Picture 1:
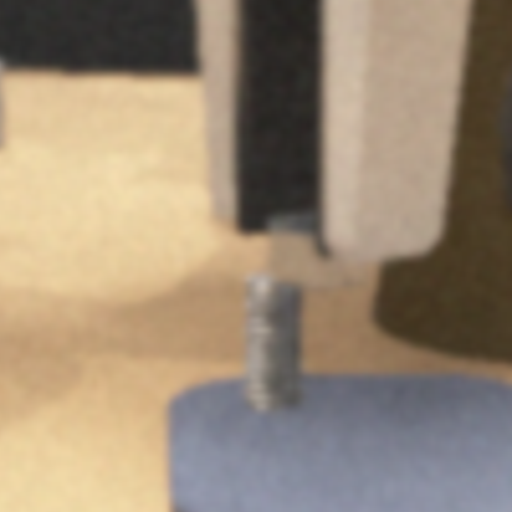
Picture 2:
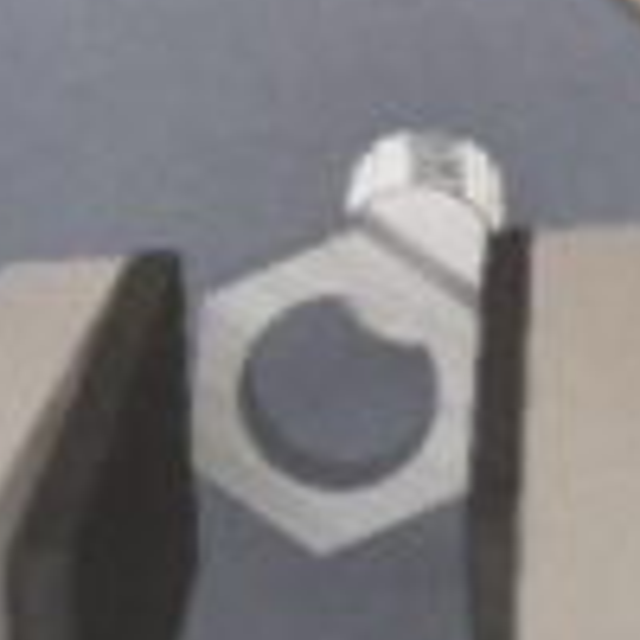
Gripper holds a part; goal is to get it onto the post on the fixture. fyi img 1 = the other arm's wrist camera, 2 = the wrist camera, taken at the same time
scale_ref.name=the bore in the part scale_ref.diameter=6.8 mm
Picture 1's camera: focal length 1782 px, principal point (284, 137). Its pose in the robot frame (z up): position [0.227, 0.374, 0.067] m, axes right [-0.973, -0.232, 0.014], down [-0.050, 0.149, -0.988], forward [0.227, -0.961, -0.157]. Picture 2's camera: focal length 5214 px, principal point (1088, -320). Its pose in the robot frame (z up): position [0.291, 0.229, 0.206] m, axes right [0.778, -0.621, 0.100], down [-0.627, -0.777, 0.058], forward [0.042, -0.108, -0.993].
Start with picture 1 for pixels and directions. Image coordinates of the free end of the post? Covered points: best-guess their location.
(275, 279)
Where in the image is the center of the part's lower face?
(316, 276)
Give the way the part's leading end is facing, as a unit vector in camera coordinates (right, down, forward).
[-0.04, 0.98, 0.18]
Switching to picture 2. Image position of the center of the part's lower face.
(349, 364)
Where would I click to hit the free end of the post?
(417, 265)
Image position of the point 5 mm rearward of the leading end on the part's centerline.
(338, 392)
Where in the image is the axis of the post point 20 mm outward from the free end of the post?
(399, 375)
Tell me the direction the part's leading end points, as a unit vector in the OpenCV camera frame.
[-0.07, -0.06, 1.00]
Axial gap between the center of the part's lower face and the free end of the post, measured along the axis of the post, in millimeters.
0.3 mm
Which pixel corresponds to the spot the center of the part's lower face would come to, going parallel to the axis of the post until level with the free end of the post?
(350, 362)
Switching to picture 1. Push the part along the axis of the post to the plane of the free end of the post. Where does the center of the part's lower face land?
(316, 279)
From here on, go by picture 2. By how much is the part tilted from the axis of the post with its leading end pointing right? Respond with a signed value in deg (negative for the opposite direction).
2
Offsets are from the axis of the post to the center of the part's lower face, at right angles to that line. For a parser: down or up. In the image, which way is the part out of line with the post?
down
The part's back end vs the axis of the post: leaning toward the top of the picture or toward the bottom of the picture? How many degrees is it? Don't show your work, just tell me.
0 deg
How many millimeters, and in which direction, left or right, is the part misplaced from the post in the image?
2.3 mm, left
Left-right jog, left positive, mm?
-2.3 mm
